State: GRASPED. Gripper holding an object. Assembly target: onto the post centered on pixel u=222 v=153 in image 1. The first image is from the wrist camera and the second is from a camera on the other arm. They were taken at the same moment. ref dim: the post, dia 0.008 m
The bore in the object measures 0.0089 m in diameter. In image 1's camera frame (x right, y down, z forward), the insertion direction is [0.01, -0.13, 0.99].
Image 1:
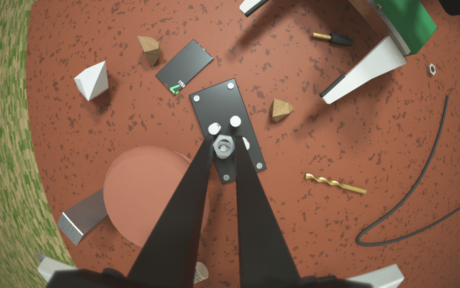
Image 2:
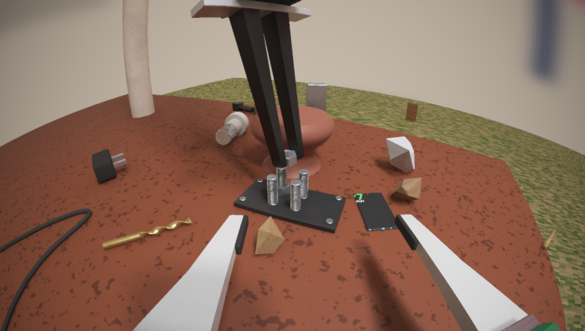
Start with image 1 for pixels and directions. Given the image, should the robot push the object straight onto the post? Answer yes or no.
No. Tilt the object's rear end 5.9 degrees to the left, pivoting on its leading end. Move the object 1.0 mm to the left and 7.4 mm toward the bottom of the picture. Then slide it straight on.
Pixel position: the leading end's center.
[223, 144]
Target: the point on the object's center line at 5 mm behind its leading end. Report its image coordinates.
[224, 145]
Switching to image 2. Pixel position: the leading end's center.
[287, 162]
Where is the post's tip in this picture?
[281, 166]
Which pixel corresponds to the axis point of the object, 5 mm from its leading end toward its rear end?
[287, 156]
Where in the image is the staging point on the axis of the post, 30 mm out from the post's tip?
[280, 130]
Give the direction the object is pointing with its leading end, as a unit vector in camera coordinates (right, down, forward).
[0.06, 0.84, 0.54]
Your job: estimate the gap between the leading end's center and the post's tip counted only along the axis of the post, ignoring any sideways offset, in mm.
6.7
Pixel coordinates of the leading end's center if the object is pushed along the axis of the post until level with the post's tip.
[287, 170]
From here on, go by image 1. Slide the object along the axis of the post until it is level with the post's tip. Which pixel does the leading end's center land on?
[223, 143]
